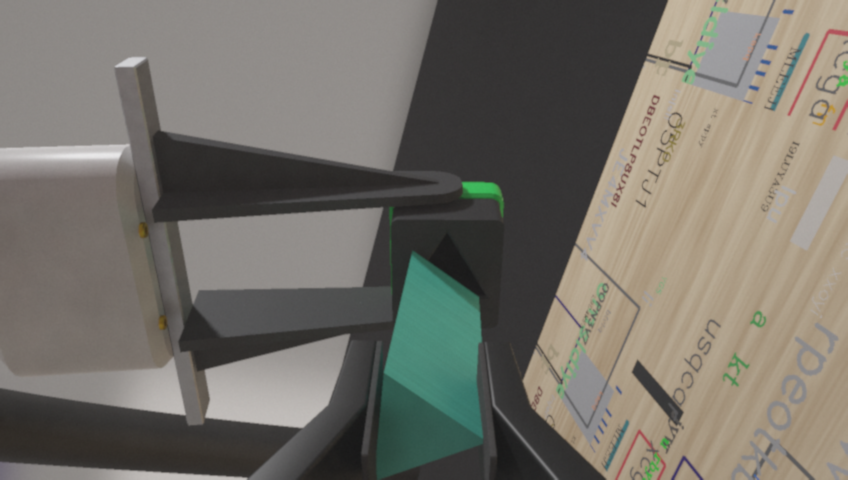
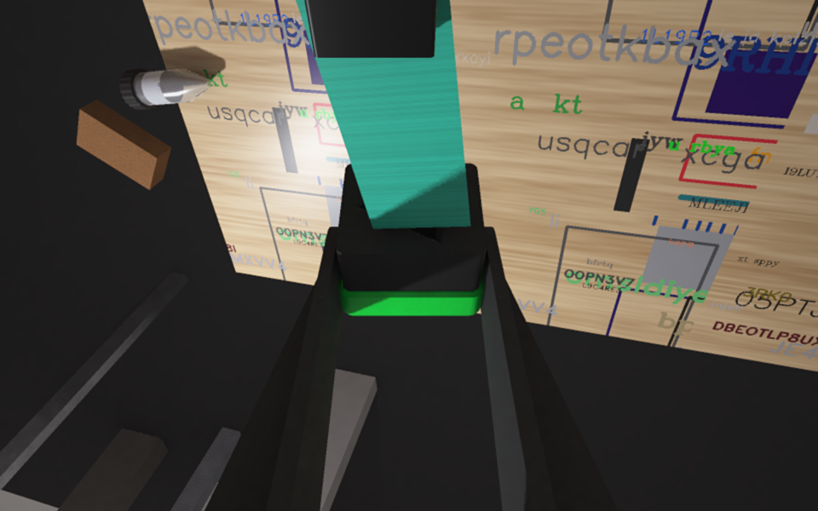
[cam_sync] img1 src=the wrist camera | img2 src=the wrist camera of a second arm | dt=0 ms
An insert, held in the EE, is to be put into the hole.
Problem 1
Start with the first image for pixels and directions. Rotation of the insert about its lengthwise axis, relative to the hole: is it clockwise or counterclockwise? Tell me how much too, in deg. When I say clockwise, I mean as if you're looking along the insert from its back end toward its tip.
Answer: counterclockwise, 25°

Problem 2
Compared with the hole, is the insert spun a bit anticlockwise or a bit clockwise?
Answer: anticlockwise

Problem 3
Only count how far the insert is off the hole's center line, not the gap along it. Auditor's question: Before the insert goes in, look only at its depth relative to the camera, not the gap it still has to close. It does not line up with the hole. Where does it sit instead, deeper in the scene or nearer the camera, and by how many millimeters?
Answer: Deeper in the scene, 3.1 mm

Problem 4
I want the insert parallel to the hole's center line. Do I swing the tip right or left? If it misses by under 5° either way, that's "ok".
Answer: ok

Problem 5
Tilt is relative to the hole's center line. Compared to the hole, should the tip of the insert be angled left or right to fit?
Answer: Left.

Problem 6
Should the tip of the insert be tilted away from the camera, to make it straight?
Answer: No

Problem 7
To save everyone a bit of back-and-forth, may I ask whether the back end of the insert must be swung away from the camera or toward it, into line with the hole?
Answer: Away

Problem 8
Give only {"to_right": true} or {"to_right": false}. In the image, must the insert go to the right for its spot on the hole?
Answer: {"to_right": true}

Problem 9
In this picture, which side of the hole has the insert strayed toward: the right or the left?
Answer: It has strayed toward the left.

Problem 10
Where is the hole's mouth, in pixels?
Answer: [446, 276]

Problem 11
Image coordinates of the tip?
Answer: [432, 291]

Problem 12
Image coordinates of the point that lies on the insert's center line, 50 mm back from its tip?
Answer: [422, 368]

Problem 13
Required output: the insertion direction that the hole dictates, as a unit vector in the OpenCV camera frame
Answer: [0.01, -0.44, 0.90]

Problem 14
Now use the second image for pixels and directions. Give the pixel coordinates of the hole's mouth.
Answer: [411, 204]

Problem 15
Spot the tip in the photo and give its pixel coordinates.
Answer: [423, 205]

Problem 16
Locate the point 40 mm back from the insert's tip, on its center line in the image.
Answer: [397, 79]

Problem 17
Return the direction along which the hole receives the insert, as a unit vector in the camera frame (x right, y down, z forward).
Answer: [0.00, 0.61, 0.79]

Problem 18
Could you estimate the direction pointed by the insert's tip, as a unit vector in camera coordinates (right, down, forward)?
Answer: [0.15, 0.57, 0.81]

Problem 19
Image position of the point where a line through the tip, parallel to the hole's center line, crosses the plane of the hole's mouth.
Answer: [422, 216]

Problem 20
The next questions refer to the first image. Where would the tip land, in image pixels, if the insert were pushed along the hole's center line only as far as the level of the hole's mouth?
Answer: [432, 284]
